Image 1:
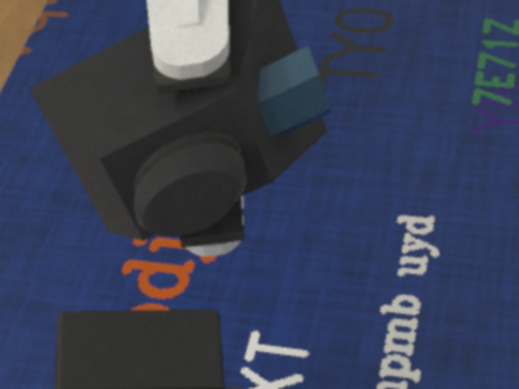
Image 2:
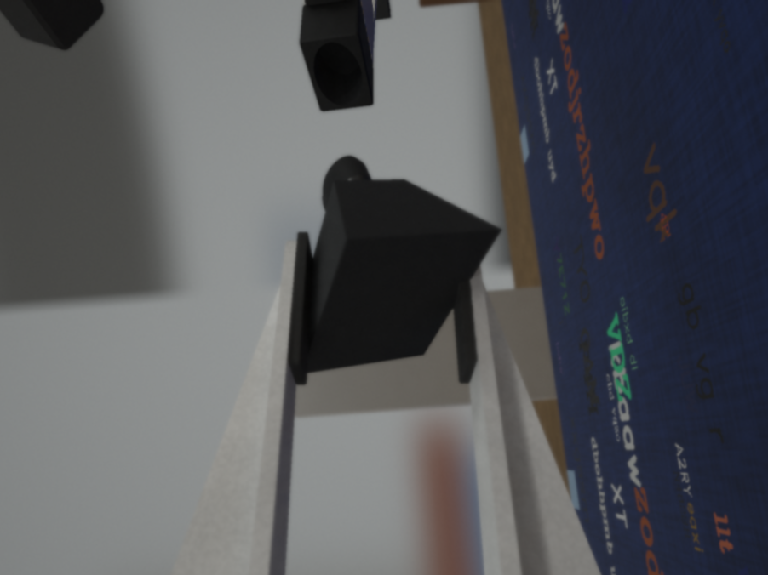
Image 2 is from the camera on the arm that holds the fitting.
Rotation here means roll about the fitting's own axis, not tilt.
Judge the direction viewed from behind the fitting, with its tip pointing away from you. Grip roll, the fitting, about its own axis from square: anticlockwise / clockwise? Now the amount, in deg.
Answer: Clockwise, 17°
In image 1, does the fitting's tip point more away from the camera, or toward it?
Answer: Toward
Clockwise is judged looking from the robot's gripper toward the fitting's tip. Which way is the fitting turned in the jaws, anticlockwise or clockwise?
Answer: Clockwise
